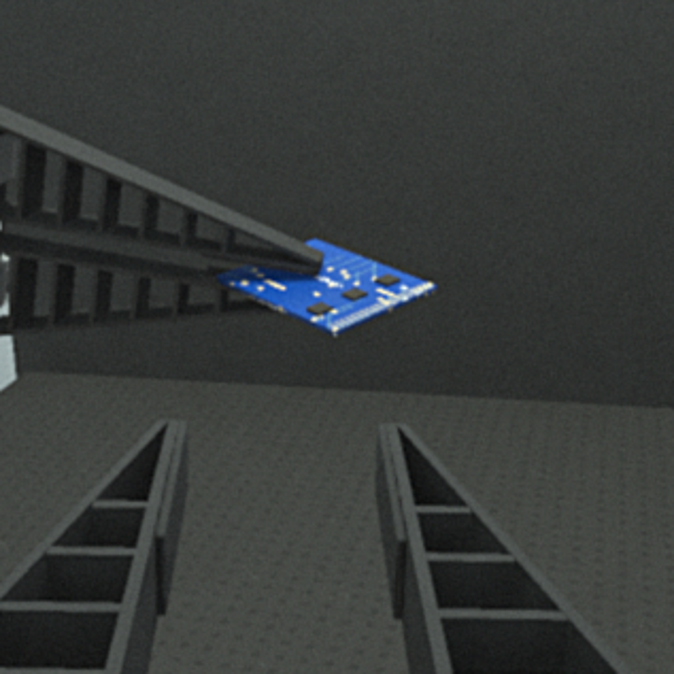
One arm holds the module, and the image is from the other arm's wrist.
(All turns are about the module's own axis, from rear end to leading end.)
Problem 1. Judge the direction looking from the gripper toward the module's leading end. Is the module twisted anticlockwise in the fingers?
No
